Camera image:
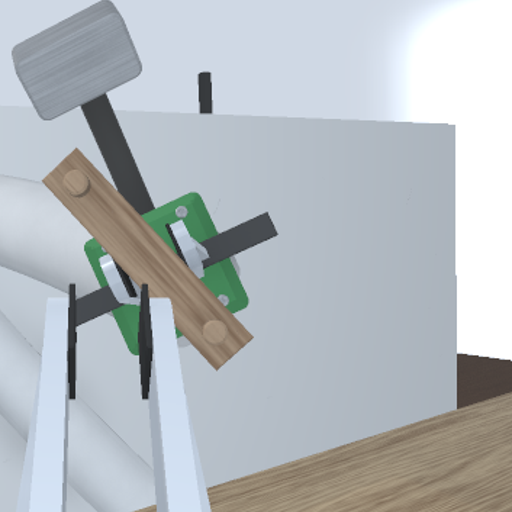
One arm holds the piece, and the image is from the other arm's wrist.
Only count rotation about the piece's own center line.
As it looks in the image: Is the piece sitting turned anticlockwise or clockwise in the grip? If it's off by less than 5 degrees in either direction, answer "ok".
anticlockwise
